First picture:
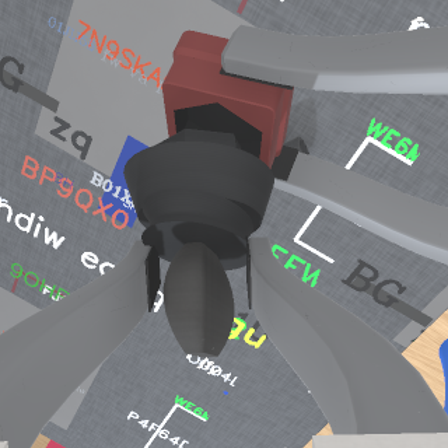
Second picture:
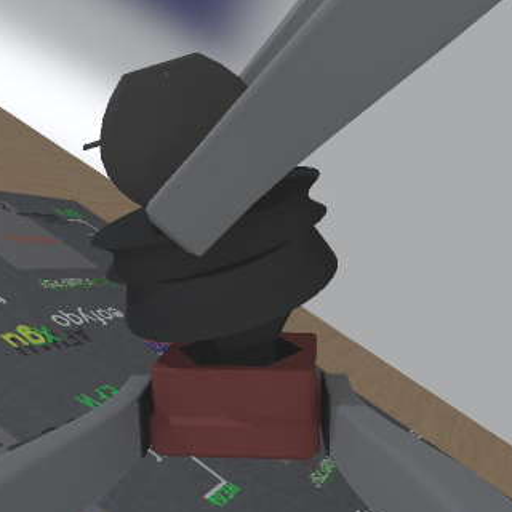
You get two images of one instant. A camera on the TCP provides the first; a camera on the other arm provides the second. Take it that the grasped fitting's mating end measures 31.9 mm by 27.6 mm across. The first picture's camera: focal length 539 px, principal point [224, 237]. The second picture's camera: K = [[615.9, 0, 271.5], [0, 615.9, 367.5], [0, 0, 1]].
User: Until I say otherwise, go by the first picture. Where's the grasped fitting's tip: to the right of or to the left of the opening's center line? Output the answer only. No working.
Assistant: left
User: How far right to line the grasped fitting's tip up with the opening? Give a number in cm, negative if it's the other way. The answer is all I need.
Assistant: 0.37
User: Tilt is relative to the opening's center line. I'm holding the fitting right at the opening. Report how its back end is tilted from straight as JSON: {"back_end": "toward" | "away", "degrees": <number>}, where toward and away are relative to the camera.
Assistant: {"back_end": "away", "degrees": 7}
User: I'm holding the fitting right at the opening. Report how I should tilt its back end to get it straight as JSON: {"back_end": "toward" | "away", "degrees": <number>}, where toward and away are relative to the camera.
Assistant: {"back_end": "toward", "degrees": 7}
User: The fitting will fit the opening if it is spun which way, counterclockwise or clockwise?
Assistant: clockwise
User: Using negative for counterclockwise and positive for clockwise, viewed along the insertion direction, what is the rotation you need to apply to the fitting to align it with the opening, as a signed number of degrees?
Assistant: +14°
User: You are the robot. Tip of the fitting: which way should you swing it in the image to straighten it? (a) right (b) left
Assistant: a
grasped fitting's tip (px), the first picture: [200, 149]
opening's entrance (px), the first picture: [217, 138]
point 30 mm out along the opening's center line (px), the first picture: [187, 211]
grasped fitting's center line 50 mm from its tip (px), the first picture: [201, 300]
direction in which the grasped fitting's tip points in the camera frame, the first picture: [-0.02, -0.96, 0.29]
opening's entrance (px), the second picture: [240, 348]
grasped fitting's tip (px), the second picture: [242, 322]
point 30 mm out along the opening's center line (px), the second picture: [237, 236]
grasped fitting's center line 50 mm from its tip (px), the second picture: [184, 141]
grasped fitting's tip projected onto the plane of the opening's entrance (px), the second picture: [242, 344]
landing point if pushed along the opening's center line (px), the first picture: [206, 135]
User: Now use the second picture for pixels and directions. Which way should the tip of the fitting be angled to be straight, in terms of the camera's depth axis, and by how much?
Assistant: Toward the camera, 17°
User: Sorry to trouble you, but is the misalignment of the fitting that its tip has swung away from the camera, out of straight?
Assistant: Yes
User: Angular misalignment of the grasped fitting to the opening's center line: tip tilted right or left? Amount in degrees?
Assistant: right, 14°
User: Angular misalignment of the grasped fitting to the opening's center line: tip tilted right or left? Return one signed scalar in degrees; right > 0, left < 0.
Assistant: 14
